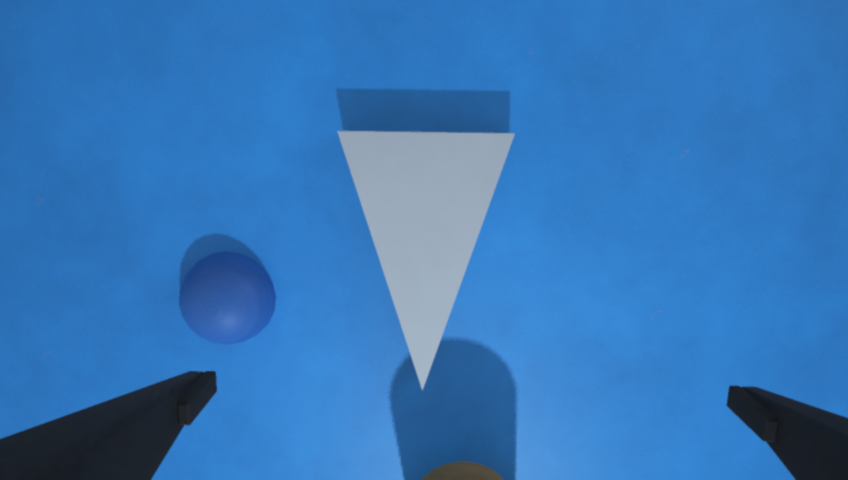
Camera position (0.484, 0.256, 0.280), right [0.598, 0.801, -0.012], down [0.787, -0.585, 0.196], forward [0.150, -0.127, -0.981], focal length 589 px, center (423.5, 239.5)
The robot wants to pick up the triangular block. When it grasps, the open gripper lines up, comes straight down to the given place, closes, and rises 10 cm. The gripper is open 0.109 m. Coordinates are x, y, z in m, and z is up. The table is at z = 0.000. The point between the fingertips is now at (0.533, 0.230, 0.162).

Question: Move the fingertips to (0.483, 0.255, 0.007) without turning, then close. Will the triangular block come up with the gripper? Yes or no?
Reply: No

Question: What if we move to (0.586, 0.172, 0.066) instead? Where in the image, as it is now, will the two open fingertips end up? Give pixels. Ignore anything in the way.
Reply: (280, 455) and (552, 462)

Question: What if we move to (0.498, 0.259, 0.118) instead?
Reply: (270, 153) and (671, 163)

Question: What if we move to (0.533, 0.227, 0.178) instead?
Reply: (175, 425) and (753, 441)

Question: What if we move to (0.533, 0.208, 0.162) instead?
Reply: (144, 434) and (642, 448)

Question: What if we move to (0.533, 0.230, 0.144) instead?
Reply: (244, 348) and (689, 360)

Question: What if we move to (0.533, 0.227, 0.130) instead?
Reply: (253, 334) and (659, 345)

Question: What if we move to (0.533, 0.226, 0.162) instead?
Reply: (204, 390) and (712, 404)
